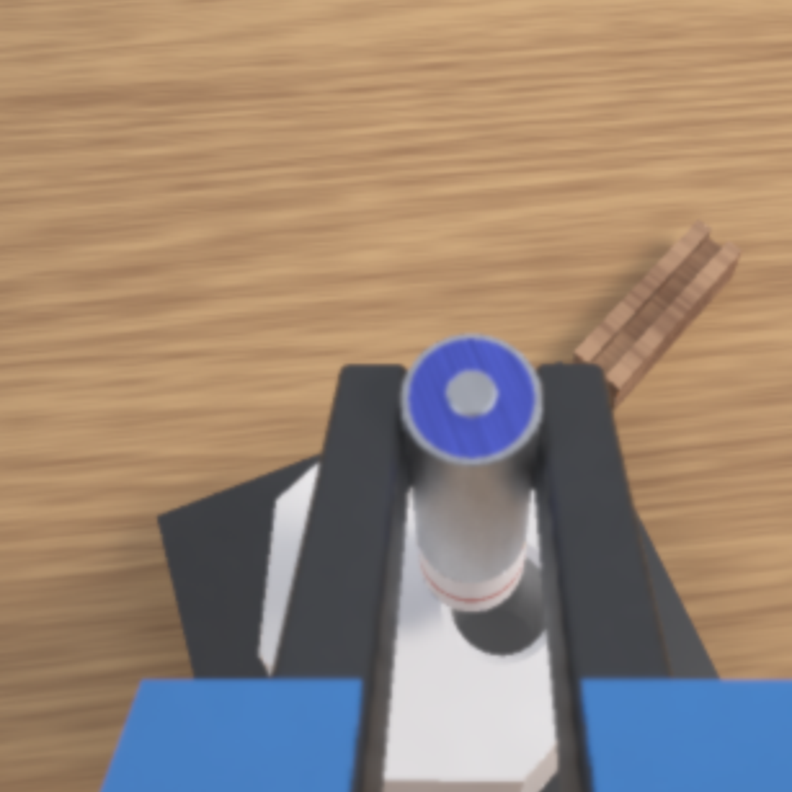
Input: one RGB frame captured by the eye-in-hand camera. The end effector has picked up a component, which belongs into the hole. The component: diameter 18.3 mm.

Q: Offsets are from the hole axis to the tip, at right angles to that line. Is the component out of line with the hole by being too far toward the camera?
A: No

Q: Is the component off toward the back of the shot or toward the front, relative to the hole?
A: Toward the back

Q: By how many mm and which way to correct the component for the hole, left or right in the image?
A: 5.8 mm right
